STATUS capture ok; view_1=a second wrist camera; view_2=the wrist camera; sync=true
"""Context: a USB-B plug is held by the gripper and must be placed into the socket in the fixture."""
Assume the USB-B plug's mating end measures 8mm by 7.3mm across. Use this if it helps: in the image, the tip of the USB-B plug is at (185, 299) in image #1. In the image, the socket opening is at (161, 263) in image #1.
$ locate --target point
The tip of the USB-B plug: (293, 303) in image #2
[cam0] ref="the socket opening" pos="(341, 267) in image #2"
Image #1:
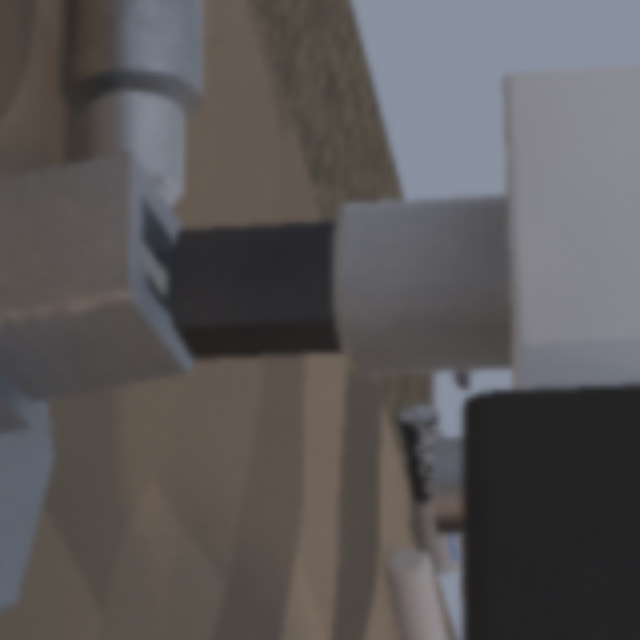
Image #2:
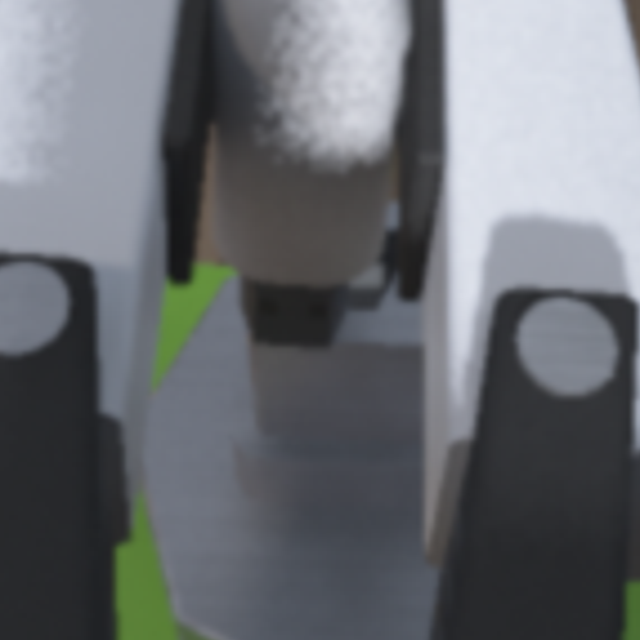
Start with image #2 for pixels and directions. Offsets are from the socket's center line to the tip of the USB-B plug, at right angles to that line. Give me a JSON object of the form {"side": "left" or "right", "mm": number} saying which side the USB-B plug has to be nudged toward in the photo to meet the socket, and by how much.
{"side": "right", "mm": 3.8}
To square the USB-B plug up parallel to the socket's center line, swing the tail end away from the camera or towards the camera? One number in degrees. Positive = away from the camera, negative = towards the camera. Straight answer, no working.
7
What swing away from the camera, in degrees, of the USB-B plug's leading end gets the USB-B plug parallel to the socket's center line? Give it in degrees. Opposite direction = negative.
-7
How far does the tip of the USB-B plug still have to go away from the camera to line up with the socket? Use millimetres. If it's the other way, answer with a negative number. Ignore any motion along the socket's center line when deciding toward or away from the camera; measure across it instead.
5.1
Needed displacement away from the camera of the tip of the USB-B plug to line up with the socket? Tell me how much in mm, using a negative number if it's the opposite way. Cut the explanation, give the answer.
5.1
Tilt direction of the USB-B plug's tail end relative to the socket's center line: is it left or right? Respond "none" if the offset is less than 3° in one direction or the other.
Right
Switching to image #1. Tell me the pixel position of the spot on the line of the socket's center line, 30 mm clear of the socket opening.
(540, 188)
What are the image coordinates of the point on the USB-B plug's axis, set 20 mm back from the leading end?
(455, 284)
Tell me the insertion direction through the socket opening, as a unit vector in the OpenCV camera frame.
[-0.97, 0.20, 0.10]
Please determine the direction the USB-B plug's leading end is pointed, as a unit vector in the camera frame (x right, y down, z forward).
[-0.99, 0.06, 0.10]
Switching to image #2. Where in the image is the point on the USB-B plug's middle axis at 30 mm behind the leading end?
(309, 58)
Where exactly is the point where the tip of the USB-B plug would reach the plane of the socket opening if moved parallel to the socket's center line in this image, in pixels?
(295, 326)
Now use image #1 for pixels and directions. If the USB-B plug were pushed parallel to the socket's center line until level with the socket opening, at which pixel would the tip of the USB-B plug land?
(146, 306)
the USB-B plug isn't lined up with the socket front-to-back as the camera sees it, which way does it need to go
back, away from the camera
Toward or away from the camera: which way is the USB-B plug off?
Toward the camera
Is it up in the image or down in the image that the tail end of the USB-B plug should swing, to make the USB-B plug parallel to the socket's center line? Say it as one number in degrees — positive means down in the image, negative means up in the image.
-8
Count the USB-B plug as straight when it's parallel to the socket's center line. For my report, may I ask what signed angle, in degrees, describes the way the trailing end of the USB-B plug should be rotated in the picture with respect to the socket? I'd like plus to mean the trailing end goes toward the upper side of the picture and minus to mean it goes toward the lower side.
+8°
